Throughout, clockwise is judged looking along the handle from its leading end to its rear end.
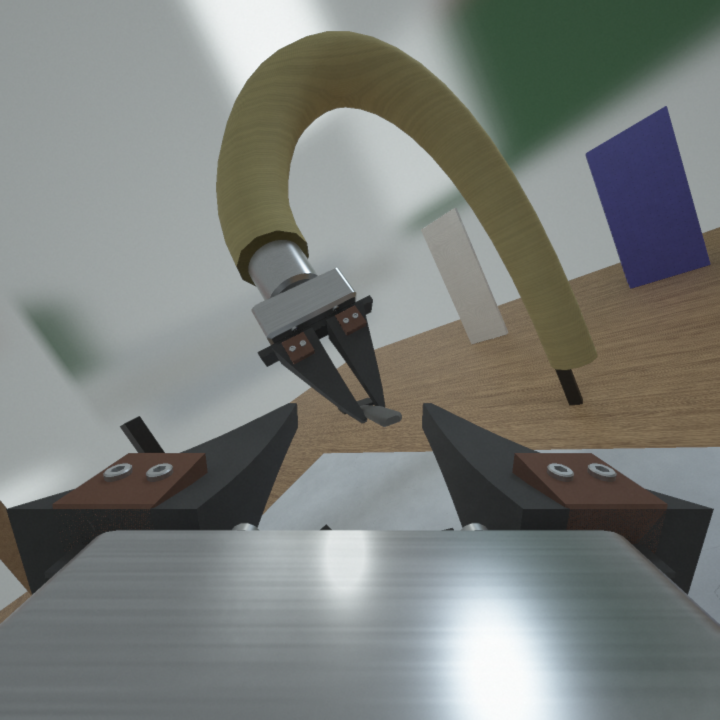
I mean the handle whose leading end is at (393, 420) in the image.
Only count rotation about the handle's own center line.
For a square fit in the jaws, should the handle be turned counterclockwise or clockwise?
counterclockwise
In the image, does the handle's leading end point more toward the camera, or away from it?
toward
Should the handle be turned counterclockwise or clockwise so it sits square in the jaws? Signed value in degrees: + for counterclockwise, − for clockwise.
13
